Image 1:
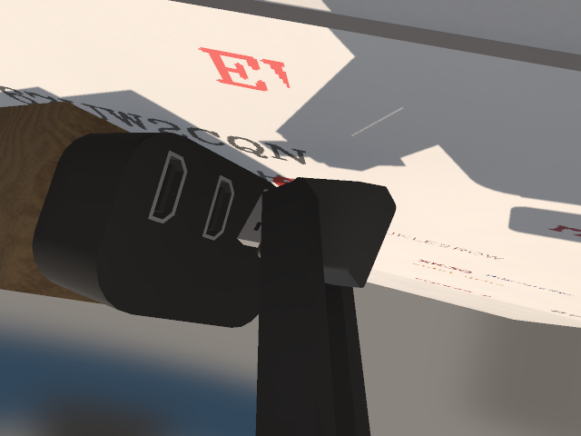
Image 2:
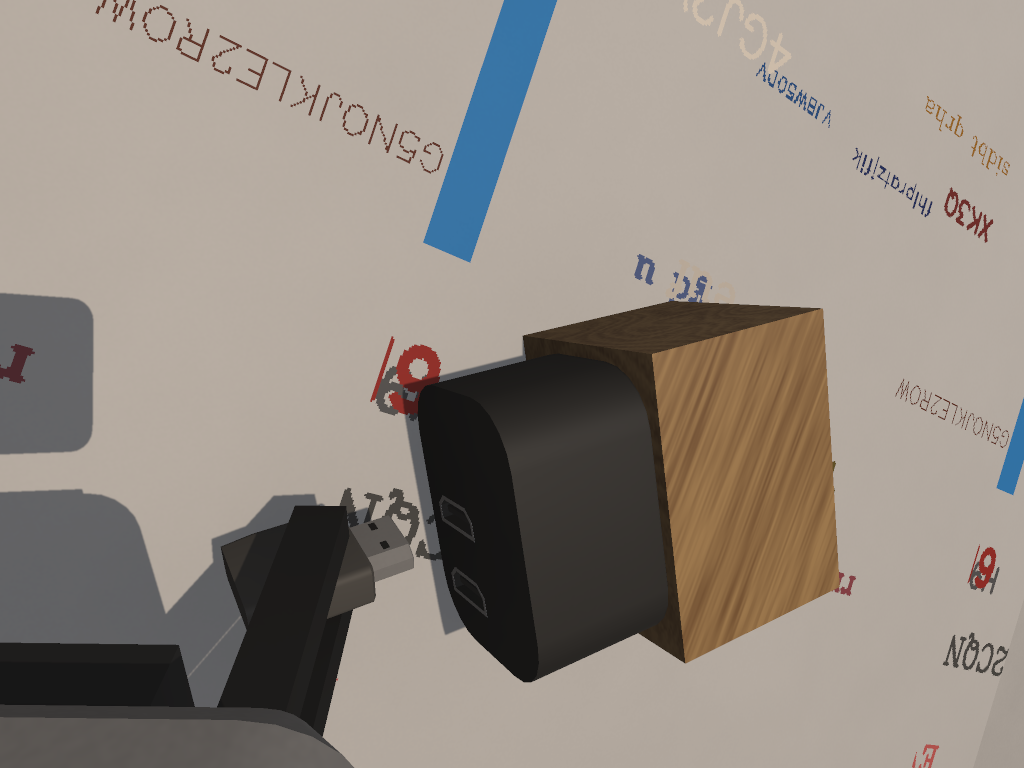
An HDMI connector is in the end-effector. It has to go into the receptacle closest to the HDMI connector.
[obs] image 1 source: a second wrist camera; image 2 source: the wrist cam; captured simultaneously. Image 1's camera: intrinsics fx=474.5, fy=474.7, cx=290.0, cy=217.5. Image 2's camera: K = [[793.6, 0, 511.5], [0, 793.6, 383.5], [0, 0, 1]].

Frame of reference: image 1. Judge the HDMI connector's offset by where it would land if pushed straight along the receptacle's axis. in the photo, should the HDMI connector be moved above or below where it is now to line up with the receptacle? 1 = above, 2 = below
1

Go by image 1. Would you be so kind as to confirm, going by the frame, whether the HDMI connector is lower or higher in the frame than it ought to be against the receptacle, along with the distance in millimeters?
Lower, 1 mm

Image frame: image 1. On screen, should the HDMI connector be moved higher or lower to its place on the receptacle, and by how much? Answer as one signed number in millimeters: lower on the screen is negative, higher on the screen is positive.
+1 mm

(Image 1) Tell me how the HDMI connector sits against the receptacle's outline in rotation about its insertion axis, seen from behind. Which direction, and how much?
Clockwise, 19 degrees

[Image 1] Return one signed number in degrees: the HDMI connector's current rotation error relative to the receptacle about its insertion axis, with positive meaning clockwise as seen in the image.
19

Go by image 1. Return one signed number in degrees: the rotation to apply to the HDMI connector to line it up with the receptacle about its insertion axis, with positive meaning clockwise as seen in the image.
-19
